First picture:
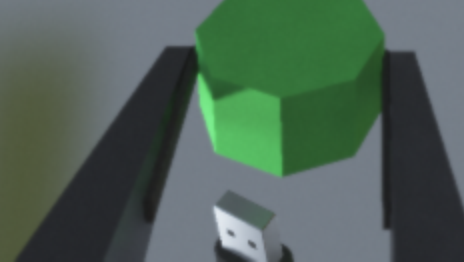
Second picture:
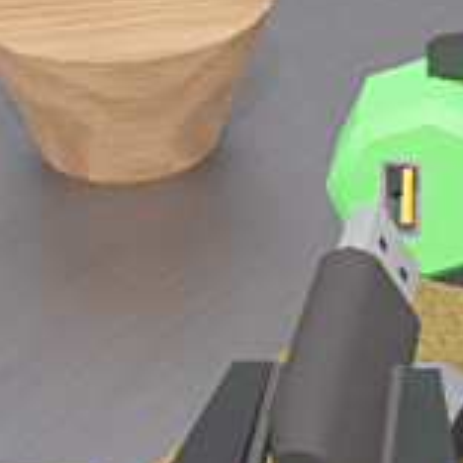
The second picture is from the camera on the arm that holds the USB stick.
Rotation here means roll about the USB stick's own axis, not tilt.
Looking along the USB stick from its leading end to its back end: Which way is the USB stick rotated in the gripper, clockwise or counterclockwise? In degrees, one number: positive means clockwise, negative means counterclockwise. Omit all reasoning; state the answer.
+31
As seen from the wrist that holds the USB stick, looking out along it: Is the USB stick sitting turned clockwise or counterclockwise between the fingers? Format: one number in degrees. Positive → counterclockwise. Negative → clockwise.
+31
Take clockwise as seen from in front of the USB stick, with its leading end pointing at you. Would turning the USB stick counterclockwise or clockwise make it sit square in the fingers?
counterclockwise
